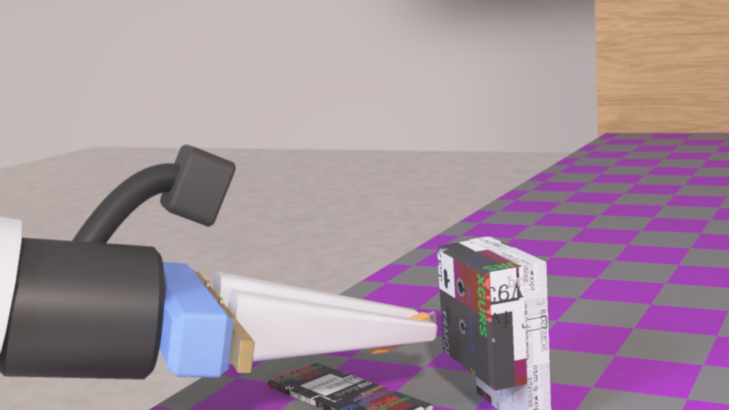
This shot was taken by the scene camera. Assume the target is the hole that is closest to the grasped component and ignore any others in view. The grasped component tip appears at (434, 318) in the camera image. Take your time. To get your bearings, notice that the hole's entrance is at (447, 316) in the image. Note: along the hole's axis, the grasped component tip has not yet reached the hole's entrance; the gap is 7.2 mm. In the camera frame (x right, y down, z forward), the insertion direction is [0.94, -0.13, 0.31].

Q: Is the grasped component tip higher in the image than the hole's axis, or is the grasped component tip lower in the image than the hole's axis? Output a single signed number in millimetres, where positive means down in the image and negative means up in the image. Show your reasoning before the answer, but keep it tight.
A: Leading end at (434, 318), hole at (447, 316)
Gap along the axis ≈ 7.2 mm
Pushed straight in, it lands at (447, 316)
Its miss has a component of 0.2 px up in the image
Scale that way ≈ 1.92 px/mm
Offset = 0.2 / 1.92 = 0.1 mm
Answer: -0.1
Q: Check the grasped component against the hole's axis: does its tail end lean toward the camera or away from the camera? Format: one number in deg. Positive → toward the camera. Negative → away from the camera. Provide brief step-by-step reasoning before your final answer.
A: If it were straight, the grasped component would be seen about 69° from end-on
It's seen about 47° from end-on
Its tail end leans 69 - 47 = 22° toward the camera, so its leading end points away from the camera
Answer: +22
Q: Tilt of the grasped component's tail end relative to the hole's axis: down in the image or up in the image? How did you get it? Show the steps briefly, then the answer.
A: Leading end at (434, 318)
10 mm back along its center line: (421, 324)
If it were straight, that would be at (417, 321)
The difference has a component of 3.2 px down in the image
At about 1.95 px/mm, that's 3.2 / 1.95 = 1.6 mm
Its tail end leans asin(1.6 / 10) = 9° that way, so its leading end points up in the image
Answer: down
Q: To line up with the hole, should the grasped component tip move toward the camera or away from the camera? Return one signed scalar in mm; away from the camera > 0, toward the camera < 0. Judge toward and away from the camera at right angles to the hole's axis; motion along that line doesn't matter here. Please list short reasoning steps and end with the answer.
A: Leading end at (434, 318), hole at (447, 316)
Gap along the axis ≈ 7.2 mm
Pushed straight in, it lands at (447, 316)
Its miss has a component of 0.7 px away from the camera
Scale that way ≈ 0.7 px/mm
Offset = 0.7 / 0.7 = 1.0 mm
Answer: -1.0
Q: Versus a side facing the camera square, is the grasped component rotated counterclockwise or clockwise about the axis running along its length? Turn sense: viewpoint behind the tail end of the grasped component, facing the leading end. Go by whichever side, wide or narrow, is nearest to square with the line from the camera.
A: clockwise
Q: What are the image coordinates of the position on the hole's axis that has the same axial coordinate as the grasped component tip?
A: (435, 318)
